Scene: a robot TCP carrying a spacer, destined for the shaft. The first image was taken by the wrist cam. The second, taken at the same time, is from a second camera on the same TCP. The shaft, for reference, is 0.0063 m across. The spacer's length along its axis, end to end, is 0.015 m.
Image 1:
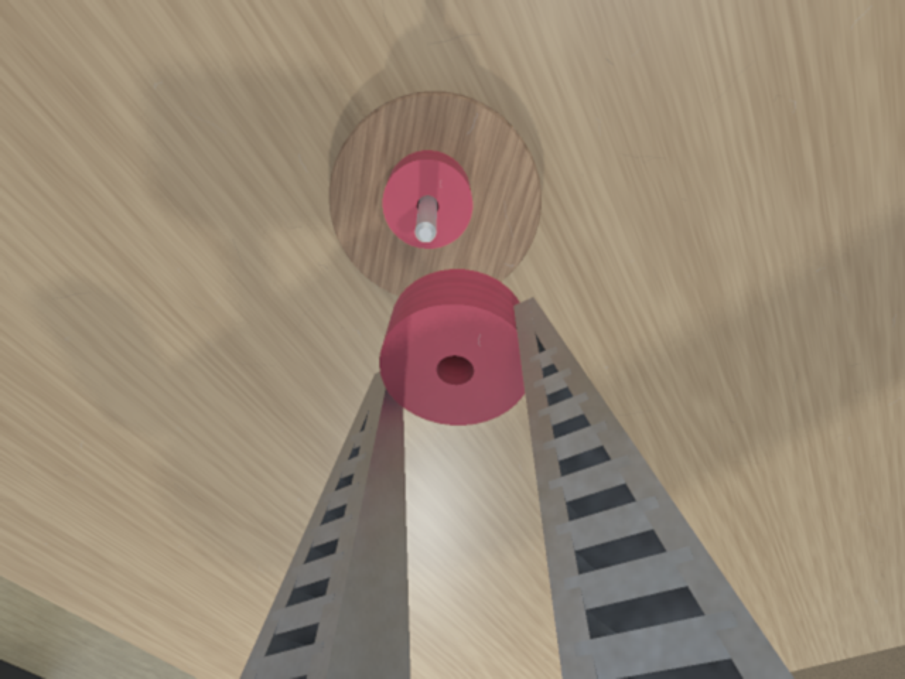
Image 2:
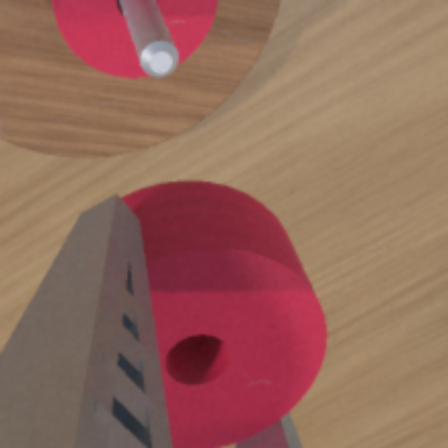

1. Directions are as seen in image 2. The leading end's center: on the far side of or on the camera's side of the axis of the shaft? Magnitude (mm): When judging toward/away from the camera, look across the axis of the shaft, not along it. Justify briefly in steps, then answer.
Image 2: leading end at (178, 285), shaft at (161, 62)
Image 1: leading end at (458, 329), shaft at (425, 233)
Let g be the gap along the axis, d the offset away from image 2's camera, and s the offset to the right in image 2
s ≈ -7.8 mm
In image 2 it looks 26.5 mm out along the axis: 0.46 g + 0.89 d + 0.05 s = 26.5
In image 1 it looks 20.5 mm out along the axis: 0.35 g - 0.35 d - 0.87 s = 20.5
Solving: g = 45.8 mm, d = 6.6 mm
Final answer: Far side, 6.6 mm
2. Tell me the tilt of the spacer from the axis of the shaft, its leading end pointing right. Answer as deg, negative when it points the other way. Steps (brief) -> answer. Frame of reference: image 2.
Leading end at (178, 285)
10 mm back along its center line: (190, 334)
If it were straight, that would be at (193, 338)
The difference has a component of 1.1 px left
At about 8.28 px/mm, that's 1.1 / 8.28 = 0.1 mm
Its back end leans asin(0.1 / 10) = 1° that way, so its leading end points right
Final answer: 1
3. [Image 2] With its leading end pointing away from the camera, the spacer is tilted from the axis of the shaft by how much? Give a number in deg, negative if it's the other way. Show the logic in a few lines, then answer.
If it were straight, the spacer would be seen about 41° from end-on
It's seen about 37° from end-on
Its back end leans 41 - 37 = 4° towards the camera, so its leading end points away from the camera
Final answer: 4
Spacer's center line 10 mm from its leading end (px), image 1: (456, 356)
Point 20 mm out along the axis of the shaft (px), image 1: (423, 261)
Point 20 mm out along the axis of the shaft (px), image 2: (184, 123)
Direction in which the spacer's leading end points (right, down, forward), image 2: [-0.16, -0.60, 0.78]
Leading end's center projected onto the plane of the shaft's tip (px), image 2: (128, 113)
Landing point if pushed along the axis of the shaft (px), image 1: (454, 251)
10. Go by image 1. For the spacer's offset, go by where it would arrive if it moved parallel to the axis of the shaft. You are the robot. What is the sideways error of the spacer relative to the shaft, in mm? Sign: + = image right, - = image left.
+8.9 mm
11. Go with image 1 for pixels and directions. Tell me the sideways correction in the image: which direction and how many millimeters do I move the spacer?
Left, 8.9 mm
